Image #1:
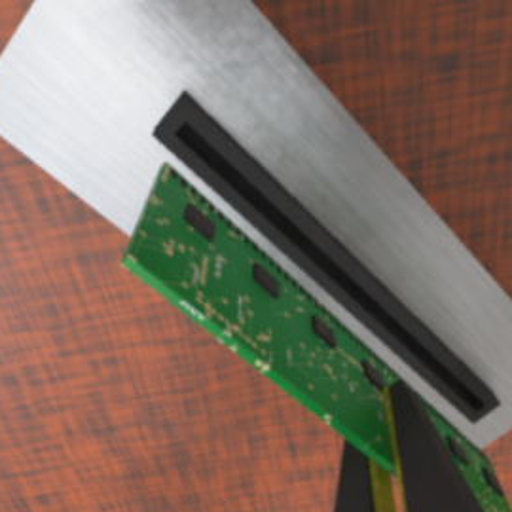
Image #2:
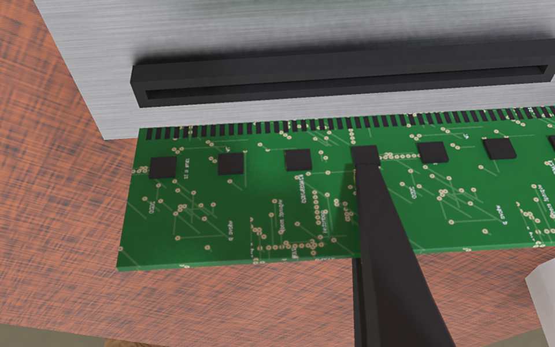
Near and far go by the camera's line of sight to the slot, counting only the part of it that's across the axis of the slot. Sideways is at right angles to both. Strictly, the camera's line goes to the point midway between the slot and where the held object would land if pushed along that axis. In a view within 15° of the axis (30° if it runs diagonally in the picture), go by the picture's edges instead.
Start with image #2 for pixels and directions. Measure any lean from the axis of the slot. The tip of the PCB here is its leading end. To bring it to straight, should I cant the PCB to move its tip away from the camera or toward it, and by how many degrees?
Tip toward the camera, 3.6°
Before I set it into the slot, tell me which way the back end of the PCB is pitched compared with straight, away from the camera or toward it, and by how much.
Toward the camera by 3.6°
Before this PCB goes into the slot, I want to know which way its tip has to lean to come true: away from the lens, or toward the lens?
Toward the lens
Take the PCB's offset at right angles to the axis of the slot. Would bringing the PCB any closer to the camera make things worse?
Yes
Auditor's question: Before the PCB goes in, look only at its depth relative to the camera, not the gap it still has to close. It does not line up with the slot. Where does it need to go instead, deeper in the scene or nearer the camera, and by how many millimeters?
Deeper in the scene, 4 mm
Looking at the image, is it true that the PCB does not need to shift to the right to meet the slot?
Yes
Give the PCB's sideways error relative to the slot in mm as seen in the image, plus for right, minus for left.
+1 mm
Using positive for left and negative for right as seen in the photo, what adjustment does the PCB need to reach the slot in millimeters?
+1 mm
